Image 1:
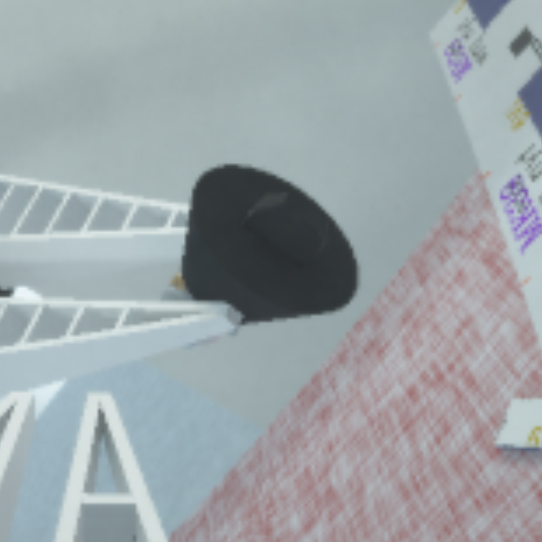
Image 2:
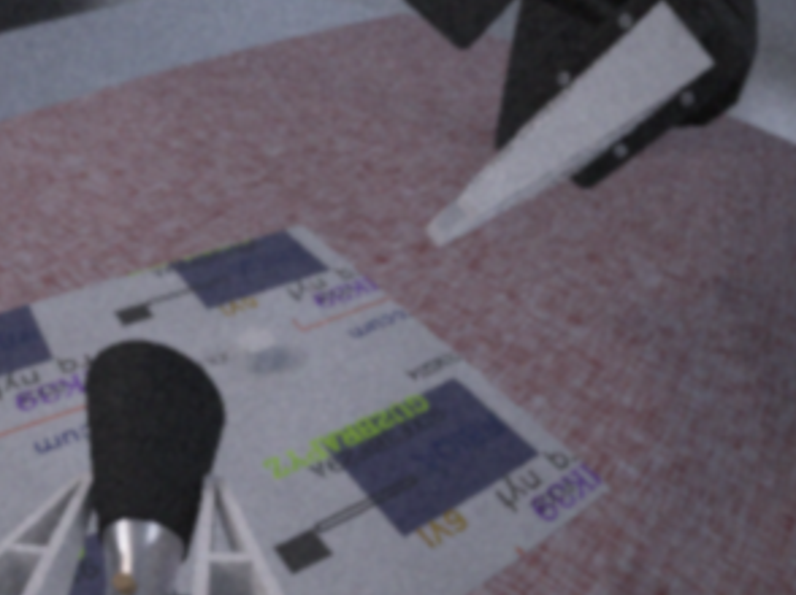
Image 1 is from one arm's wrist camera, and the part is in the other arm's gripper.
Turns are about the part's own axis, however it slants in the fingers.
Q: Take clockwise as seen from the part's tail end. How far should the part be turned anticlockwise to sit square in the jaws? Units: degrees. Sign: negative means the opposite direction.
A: -8.0

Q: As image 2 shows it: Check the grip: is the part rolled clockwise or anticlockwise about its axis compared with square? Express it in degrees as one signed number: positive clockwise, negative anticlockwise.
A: -8.0

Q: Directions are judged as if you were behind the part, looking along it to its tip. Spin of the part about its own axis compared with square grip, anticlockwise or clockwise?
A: Anticlockwise

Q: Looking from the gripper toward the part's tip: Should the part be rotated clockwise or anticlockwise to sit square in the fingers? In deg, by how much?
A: Clockwise, 8.0°
